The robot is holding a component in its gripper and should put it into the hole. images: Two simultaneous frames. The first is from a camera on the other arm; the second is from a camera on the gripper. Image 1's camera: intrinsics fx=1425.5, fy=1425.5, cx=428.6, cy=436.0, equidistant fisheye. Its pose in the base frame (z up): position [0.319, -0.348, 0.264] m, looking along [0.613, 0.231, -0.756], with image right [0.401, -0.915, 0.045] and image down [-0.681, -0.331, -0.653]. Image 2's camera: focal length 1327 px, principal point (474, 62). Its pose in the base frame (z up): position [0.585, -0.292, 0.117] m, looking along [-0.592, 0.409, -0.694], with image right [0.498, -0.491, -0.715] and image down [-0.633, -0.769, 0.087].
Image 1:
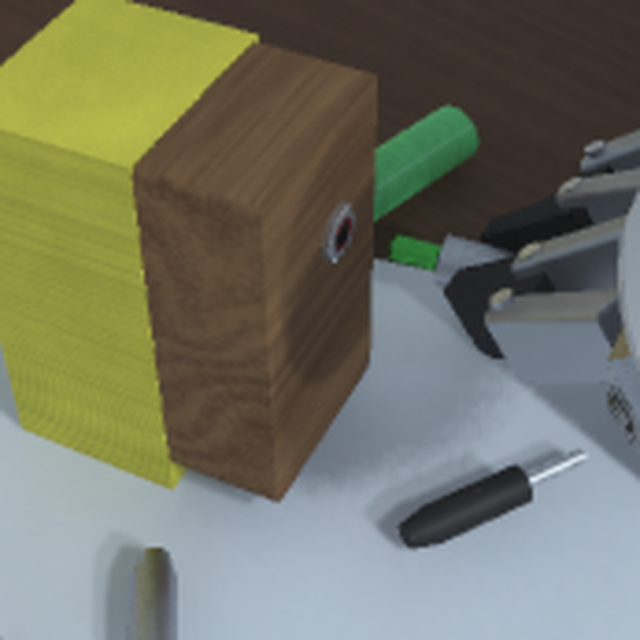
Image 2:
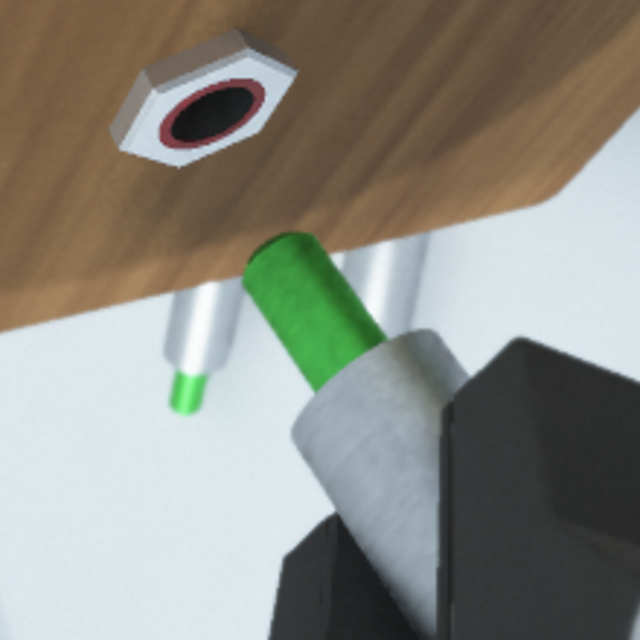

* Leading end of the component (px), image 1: (391, 246)
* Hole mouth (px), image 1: (343, 233)
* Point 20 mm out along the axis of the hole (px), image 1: (430, 262)
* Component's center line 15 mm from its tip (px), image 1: (461, 265)
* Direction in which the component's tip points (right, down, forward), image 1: [-0.96, -0.27, 0.12]
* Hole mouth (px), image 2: (212, 114)
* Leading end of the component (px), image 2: (273, 252)
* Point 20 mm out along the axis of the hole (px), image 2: (346, 369)
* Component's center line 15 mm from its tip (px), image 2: (404, 442)
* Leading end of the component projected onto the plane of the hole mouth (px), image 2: (202, 116)
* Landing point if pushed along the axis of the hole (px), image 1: (343, 231)
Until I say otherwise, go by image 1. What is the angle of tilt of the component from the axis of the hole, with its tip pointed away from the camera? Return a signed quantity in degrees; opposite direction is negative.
-7
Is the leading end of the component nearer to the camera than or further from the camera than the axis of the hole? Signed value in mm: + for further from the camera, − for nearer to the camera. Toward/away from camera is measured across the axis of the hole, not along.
-0.6
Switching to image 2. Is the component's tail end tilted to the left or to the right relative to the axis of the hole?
Right
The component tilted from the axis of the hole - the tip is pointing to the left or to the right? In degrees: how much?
Left, 6°
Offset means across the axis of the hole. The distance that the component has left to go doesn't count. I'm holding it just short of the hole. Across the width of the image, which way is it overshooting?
To the left.
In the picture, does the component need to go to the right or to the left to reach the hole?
It needs to go to the right.
